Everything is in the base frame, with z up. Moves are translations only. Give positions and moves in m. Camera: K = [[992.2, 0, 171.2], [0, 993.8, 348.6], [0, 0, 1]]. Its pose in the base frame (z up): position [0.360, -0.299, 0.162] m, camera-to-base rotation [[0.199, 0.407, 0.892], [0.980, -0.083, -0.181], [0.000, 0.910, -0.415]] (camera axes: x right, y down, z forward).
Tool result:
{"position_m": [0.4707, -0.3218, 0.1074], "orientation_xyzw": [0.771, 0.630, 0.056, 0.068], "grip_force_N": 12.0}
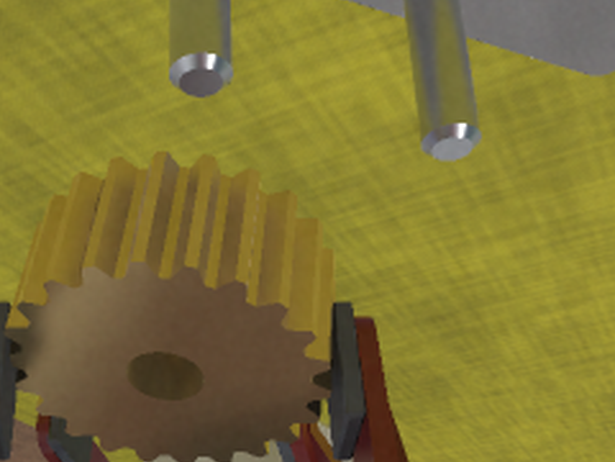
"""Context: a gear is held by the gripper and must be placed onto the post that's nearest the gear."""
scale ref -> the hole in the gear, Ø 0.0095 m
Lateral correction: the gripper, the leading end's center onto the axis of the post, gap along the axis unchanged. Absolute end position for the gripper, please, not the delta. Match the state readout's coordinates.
[0.4698, -0.3190, 0.1074]
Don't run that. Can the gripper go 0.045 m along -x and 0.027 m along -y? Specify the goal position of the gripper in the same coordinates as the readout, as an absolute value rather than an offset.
[0.4257, -0.3488, 0.1074]
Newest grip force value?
12.0 N
